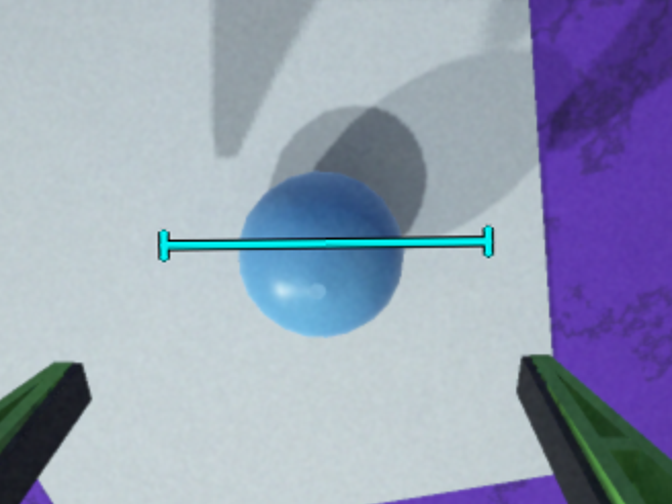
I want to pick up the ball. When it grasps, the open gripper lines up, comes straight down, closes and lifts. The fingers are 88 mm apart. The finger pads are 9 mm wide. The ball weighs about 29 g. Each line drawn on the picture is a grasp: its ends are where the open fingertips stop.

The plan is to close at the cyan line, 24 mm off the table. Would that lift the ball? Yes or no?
Yes
